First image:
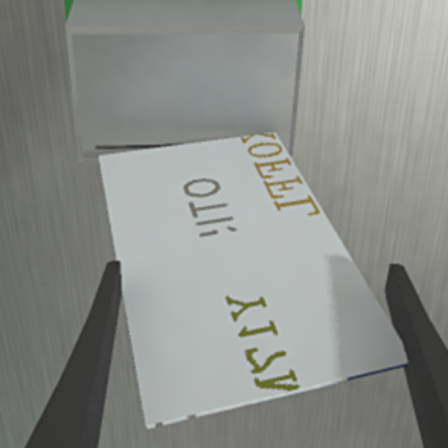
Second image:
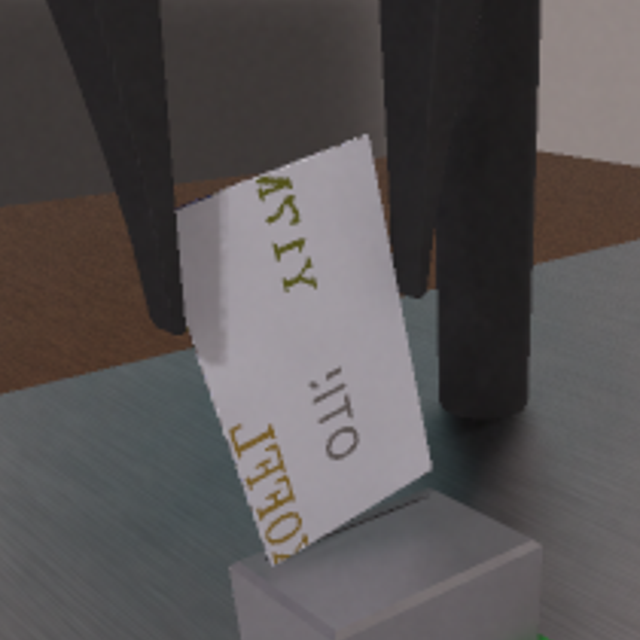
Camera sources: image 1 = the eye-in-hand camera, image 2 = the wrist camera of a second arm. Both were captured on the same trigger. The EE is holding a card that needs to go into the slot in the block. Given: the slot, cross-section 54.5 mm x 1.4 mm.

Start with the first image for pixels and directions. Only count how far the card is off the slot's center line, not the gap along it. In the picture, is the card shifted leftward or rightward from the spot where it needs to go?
It's shifted rightward.
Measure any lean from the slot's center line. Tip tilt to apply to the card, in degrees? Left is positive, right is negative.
-11°
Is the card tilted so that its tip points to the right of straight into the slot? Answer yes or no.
no
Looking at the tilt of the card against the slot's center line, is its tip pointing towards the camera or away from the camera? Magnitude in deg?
1° away
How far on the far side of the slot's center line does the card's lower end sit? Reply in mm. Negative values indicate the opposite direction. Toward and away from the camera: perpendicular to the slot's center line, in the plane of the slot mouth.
-4.2
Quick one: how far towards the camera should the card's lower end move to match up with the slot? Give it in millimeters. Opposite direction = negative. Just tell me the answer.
-4.2
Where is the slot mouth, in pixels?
[184, 145]
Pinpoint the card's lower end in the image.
[190, 144]
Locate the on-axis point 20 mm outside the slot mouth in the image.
[185, 186]
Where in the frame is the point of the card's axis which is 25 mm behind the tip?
[210, 195]
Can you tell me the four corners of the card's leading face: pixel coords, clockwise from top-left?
[103, 154], [270, 132], [270, 134], [103, 157]
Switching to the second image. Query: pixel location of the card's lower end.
[355, 515]
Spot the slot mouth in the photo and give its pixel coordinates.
[352, 525]
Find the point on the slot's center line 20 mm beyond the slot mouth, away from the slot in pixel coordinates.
[346, 457]
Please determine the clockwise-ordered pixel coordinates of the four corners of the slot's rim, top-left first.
[268, 557], [424, 496], [427, 497], [270, 559]
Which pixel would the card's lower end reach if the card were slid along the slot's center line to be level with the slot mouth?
[356, 533]
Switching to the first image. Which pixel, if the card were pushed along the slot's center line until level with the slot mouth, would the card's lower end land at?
[189, 134]
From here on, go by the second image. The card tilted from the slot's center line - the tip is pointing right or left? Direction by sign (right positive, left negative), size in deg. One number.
9
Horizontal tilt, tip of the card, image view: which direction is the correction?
Left
